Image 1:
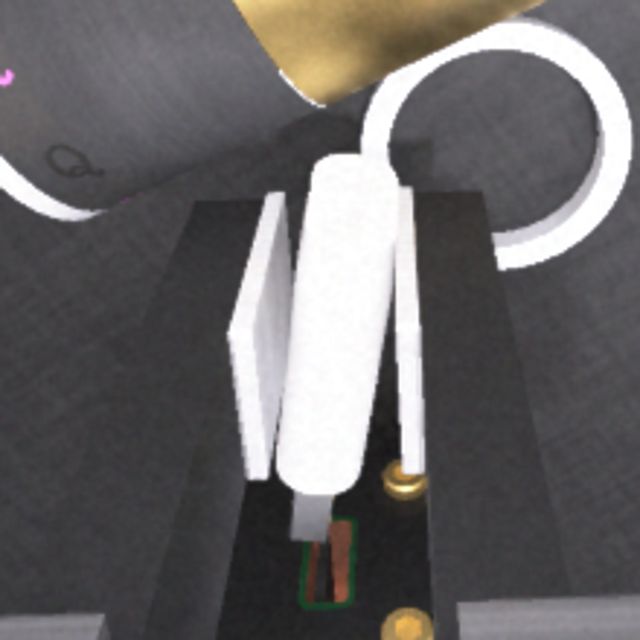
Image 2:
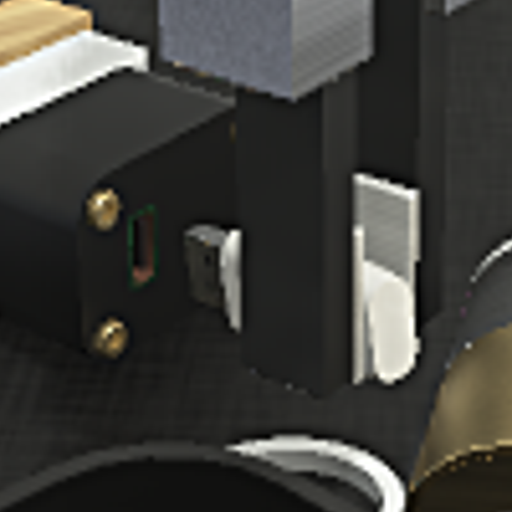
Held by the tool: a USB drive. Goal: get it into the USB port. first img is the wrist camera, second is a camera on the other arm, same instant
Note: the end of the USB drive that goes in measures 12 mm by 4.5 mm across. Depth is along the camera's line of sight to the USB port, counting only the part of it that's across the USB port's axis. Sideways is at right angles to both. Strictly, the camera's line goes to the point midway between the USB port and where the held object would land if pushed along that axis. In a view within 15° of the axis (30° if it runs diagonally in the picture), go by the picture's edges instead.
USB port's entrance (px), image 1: (329, 560)
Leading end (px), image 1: (311, 497)
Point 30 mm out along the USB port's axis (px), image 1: (311, 364)
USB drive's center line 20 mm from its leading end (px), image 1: (328, 381)
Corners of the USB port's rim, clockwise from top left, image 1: (312, 522), (351, 521), (346, 602), (304, 603)
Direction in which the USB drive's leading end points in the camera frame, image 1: [-0.13, 0.86, 0.50]
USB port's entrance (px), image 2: (143, 247)
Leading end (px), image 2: (198, 261)
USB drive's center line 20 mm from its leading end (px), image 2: (279, 290)
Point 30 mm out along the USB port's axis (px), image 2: (287, 303)
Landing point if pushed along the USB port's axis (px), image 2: (148, 242)
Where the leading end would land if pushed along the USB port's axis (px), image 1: (317, 563)
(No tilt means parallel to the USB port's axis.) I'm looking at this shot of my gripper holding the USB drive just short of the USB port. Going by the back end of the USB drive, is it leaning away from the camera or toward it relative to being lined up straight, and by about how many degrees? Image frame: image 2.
Toward the camera, 13°
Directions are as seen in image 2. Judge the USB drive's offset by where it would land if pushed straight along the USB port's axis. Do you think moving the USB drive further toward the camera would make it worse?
No
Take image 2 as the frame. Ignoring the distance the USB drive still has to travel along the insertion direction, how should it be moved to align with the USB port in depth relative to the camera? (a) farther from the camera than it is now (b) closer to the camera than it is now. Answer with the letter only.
b
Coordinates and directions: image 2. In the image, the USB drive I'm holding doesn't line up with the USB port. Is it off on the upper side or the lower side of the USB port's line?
upper
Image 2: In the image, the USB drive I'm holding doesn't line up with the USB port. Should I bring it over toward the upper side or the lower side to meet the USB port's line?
lower
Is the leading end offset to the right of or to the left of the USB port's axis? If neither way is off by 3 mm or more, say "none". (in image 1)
none
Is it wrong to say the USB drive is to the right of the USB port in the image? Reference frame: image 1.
Yes
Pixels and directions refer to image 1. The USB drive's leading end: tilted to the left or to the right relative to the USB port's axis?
Left
